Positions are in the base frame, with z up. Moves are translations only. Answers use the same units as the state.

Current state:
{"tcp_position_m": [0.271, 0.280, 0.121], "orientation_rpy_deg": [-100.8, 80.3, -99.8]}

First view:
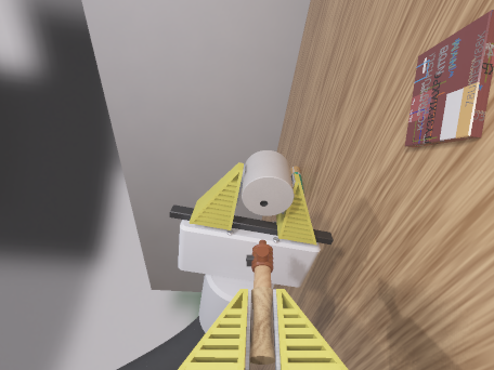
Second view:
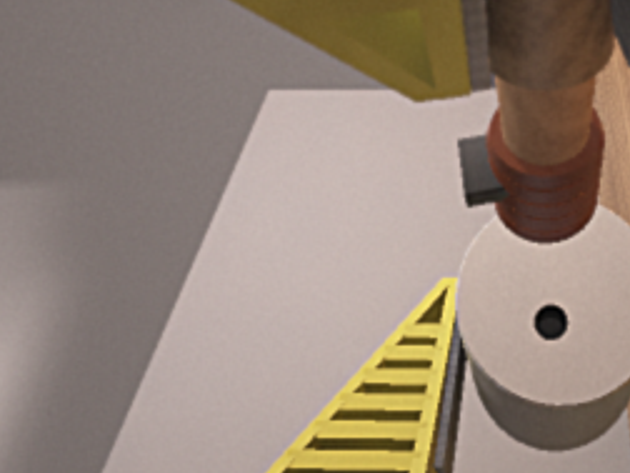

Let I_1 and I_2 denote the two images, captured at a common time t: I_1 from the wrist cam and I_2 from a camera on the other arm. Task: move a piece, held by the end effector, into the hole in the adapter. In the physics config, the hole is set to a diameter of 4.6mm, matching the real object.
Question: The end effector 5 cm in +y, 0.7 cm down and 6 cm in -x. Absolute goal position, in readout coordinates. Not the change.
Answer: [0.211, 0.330, 0.114]
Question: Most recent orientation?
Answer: [-100.8, 80.3, -99.8]
